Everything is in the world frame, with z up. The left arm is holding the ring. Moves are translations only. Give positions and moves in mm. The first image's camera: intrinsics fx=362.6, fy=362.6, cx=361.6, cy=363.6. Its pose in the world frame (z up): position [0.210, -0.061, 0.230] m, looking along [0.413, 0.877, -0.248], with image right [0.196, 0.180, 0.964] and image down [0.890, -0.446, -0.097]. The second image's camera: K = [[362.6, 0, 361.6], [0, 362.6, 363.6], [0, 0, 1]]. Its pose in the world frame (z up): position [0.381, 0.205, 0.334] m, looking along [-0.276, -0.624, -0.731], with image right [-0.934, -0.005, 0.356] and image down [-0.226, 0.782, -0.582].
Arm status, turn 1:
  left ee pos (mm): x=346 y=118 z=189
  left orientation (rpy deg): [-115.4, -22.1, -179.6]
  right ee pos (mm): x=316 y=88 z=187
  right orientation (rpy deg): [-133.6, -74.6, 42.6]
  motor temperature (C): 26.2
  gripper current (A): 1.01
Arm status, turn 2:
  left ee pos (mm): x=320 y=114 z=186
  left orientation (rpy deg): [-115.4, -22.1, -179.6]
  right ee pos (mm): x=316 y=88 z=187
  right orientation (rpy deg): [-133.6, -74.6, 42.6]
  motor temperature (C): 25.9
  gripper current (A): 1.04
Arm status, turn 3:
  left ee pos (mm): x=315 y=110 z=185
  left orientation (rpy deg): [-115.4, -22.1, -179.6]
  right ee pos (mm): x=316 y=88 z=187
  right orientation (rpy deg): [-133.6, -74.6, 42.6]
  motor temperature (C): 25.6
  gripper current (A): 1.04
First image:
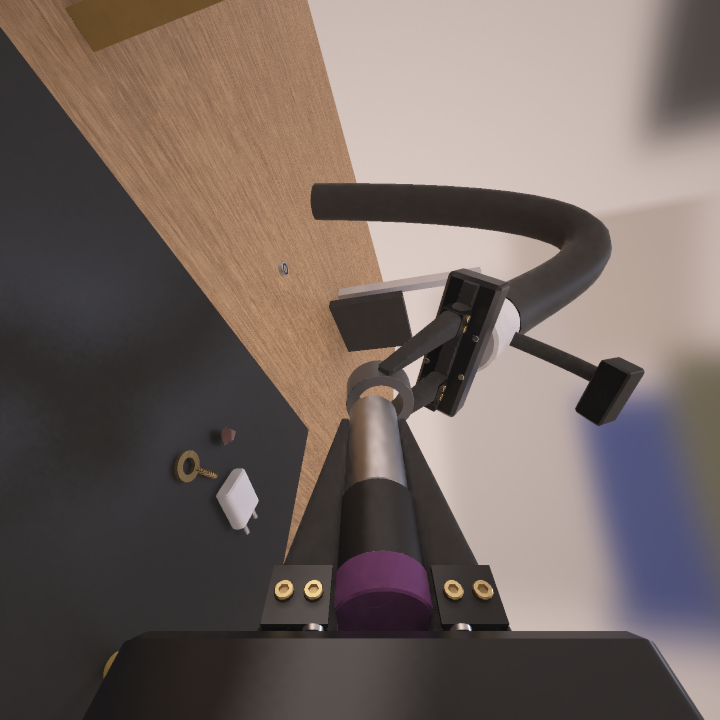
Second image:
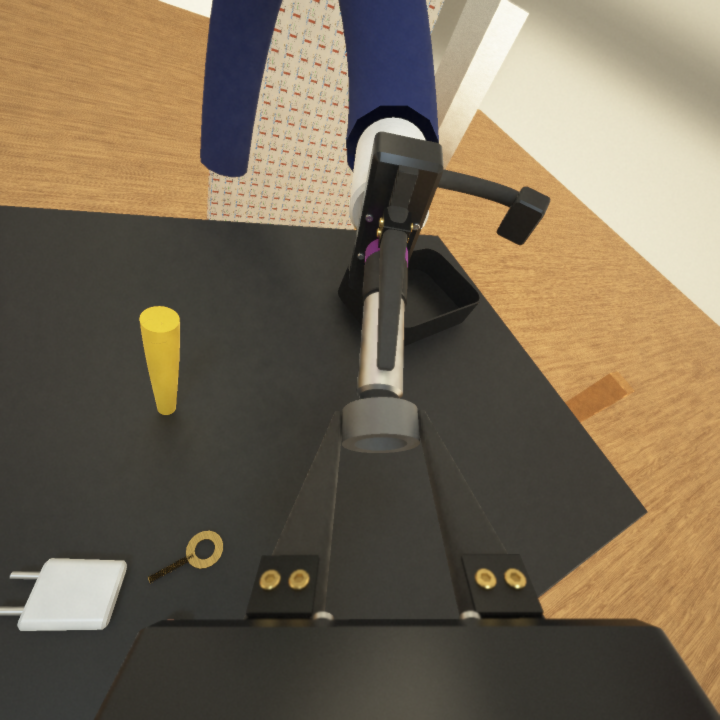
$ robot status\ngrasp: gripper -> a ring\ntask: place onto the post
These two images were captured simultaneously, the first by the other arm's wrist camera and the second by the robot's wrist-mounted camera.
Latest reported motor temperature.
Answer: 25.6 C
